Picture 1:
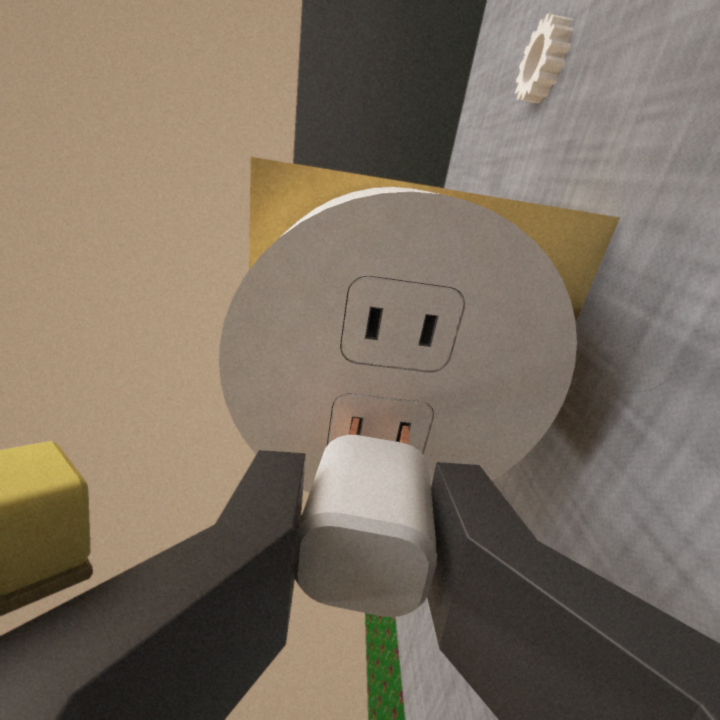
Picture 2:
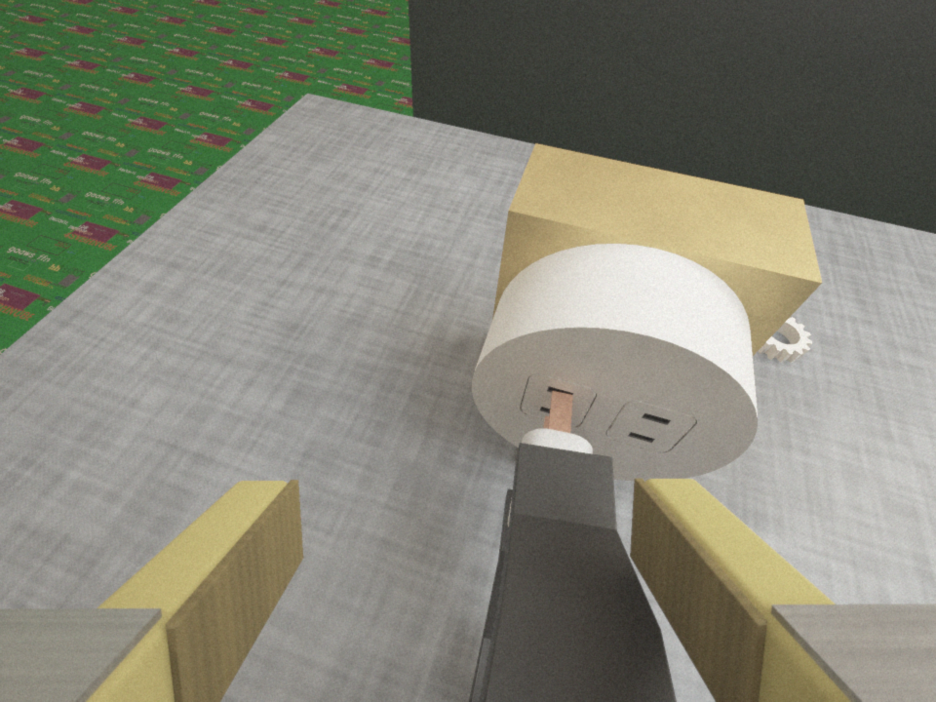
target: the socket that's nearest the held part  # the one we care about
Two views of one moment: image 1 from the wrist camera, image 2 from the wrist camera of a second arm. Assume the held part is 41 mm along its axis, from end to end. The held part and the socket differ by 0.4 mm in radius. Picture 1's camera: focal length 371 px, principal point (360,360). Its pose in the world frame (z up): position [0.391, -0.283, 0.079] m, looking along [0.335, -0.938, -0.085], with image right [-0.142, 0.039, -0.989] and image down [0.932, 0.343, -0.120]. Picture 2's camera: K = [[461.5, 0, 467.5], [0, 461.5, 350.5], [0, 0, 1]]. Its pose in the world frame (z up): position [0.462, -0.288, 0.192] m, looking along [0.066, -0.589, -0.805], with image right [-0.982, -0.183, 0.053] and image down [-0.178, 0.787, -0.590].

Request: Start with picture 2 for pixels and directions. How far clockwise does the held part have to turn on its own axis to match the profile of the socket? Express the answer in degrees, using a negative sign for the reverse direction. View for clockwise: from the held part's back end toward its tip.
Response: 2
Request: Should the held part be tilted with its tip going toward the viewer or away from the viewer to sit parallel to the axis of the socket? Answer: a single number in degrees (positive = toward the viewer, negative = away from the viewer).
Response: 8
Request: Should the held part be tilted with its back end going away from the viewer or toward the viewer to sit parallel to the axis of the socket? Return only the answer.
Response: Away
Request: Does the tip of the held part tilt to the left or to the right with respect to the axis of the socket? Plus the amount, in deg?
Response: 5° left
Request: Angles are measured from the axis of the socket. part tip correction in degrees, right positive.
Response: 5
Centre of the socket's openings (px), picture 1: (379,431)
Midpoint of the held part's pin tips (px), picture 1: (379,431)
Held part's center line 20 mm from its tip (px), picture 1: (372,482)
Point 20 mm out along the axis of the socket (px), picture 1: (385,489)
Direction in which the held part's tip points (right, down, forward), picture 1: [0.12, -0.35, 0.93]
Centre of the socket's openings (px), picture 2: (555,402)
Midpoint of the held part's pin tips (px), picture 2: (558,406)
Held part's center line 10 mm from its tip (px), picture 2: (556,431)
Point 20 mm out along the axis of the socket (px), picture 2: (543,457)
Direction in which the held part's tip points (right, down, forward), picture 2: [0.21, -0.68, 0.70]
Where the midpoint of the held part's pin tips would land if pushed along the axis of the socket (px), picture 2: (559,402)
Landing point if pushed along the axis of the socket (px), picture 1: (379,428)
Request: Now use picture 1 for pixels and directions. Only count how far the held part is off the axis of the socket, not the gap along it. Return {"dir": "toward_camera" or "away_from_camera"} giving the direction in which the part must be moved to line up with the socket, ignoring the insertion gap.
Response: {"dir": "away_from_camera"}
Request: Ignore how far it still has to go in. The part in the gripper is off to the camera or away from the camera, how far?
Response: To the camera, 1.1 mm.
